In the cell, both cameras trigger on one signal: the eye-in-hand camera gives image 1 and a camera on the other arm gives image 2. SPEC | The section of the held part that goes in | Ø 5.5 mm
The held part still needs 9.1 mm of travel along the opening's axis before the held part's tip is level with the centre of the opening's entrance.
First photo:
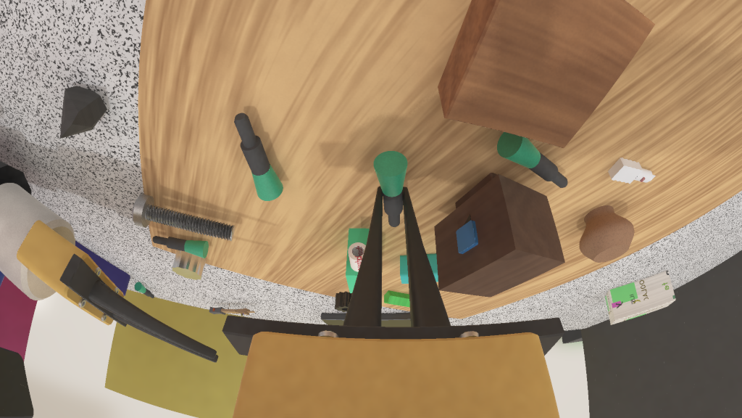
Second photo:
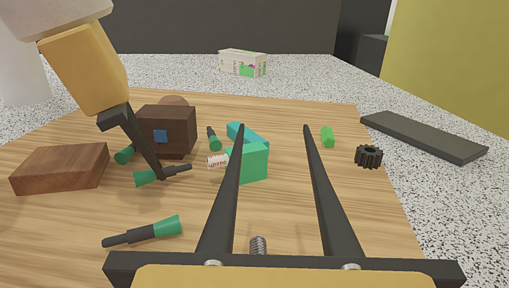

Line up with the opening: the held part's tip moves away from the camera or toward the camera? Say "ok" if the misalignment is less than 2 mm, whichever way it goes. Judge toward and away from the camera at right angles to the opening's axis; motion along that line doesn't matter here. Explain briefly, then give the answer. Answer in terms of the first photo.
The first photo: leading end at (394,223), opening at (357,251)
The second photo: leading end at (191,166), opening at (207,163)
Let g be the gap along the axis, d the offset away from the first photo's camera, and s the offset to the right in the first photo
s ≈ 17.7 mm
In the first photo it looks 11.0 mm out along the axis: 0.43 g + 0.9 d - 0.12 s = 11.0
In the second photo it looks 13.0 mm out along the axis: 0.98 g + 0.1 d + 0.17 s = 13.0
Solving: g = 9.2 mm, d = 10.2 mm
Answer: Toward

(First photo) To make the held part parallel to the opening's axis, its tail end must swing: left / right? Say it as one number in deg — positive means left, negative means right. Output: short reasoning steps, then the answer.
Leading end at (394,223)
30 mm back along its center line: (392,186)
If it were straight, that would be at (398,186)
The difference has a component of 6.1 px left
At about 2.48 px/mm, that's 6.1 / 2.48 = 2.5 mm
Its tail end leans asin(2.5 / 30) = 5° that way, so its leading end points right
Answer: -5

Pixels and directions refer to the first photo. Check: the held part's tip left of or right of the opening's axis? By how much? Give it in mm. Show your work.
Leading end at (394,223), opening at (357,251)
Gap along the axis ≈ 9.1 mm
Pushed straight in, it lands at (393,232)
Its miss has a component of 35.6 px right
Scale that way ≈ 2.01 px/mm
Offset = 35.6 / 2.01 = 17.7 mm
Answer: Right, 17.7 mm
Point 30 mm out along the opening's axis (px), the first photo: (354,219)
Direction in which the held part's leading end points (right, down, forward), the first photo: [0.09, 0.54, 0.83]
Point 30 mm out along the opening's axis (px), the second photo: (166,171)
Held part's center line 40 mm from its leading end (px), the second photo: (139,178)
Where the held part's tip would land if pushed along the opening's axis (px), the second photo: (202,164)

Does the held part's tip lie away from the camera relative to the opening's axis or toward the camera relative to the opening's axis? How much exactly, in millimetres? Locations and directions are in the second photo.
Away, 20.5 mm

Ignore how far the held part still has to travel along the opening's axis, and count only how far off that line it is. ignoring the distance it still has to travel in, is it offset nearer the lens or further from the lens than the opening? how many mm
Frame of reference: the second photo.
further from the lens, 20.5 mm
